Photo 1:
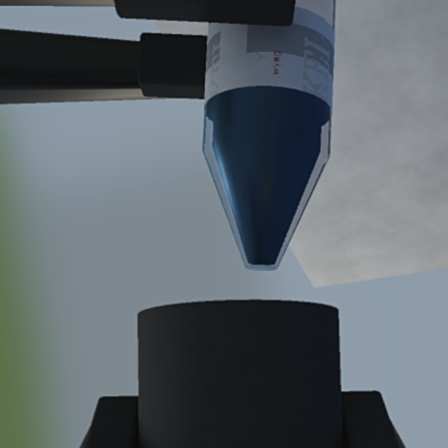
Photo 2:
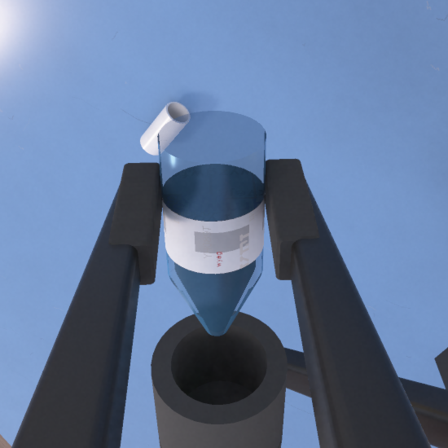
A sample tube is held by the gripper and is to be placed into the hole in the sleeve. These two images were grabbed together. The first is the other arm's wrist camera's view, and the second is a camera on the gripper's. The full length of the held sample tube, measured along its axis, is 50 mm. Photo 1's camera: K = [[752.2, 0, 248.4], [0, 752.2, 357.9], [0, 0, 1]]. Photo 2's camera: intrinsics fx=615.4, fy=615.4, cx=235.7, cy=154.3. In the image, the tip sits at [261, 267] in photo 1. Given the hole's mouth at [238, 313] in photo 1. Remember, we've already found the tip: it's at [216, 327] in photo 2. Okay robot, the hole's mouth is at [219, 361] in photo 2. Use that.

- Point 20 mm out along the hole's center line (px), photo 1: [235, 187]
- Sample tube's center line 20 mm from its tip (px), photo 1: [266, 142]
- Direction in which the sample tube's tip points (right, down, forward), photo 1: [-0.04, 1.00, -0.07]
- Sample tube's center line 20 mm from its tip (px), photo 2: [215, 258]
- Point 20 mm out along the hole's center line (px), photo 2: [217, 300]
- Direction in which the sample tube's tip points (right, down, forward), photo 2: [0.00, 0.86, 0.51]
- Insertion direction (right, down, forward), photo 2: [0.00, 0.83, 0.56]
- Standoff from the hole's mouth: 7.2 mm
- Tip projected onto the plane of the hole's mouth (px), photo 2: [217, 348]
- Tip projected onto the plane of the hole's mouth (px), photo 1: [262, 313]

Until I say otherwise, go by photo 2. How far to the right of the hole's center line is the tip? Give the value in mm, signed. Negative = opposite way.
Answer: -0.3

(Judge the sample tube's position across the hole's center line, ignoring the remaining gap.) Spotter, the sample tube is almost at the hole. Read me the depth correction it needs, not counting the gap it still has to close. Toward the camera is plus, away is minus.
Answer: +3.7 mm

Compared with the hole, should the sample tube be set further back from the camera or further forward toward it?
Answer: Further forward

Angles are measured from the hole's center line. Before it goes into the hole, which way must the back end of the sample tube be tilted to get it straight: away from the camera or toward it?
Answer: The back end must be tilted 4° toward the camera.

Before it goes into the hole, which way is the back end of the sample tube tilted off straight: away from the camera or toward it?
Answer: The back end is tilted 4° away from the camera.

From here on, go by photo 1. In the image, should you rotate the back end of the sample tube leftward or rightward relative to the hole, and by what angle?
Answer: Leftward, 4°

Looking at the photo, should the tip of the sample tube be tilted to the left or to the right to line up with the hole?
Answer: To the right.

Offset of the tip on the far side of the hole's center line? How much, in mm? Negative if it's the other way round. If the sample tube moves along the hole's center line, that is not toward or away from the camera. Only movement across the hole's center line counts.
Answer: 0.4

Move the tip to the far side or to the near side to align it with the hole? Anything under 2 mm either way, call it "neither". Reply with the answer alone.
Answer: neither
